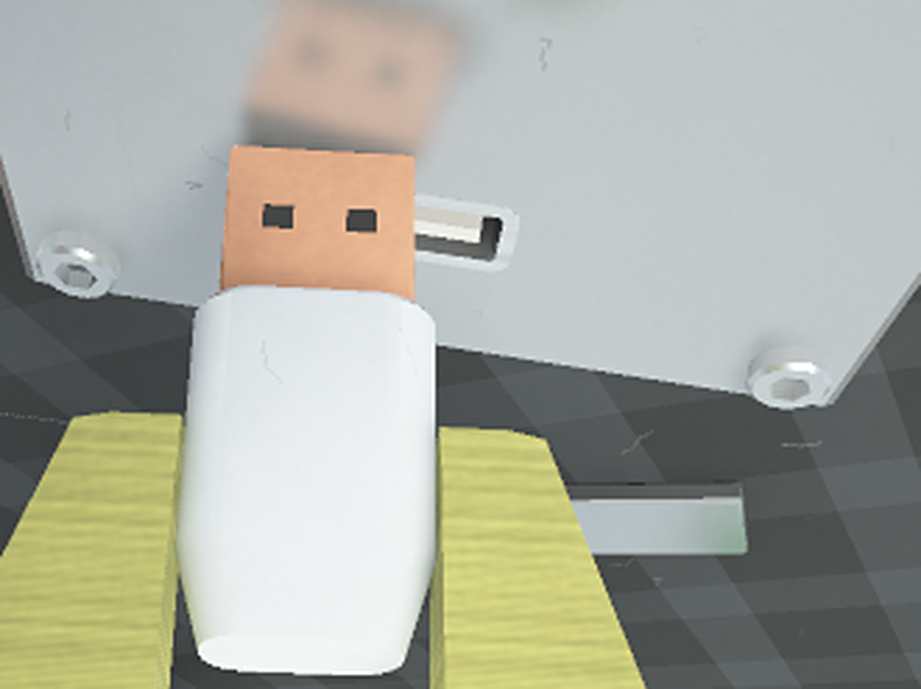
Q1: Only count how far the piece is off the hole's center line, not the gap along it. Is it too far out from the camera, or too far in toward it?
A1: Too far in toward the camera, 4.9 mm.
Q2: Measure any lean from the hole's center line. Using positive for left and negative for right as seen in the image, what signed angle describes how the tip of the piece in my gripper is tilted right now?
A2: 7°
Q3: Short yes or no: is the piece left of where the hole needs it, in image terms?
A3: Yes
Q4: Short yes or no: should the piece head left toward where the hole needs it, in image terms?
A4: No
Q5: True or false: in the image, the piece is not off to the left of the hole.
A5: False
